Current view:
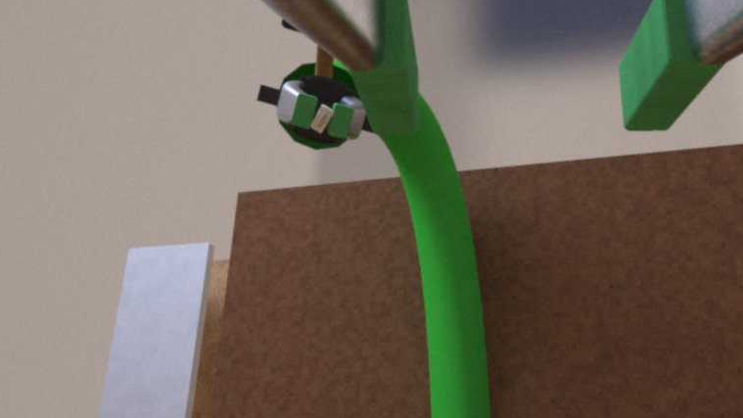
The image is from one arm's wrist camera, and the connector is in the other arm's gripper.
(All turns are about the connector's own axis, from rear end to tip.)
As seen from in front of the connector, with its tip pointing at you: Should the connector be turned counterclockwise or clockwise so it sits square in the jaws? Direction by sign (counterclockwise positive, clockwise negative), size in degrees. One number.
16
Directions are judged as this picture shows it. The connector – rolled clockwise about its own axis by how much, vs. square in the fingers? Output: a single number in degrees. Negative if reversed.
16
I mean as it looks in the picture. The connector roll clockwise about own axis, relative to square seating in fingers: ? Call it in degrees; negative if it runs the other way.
16
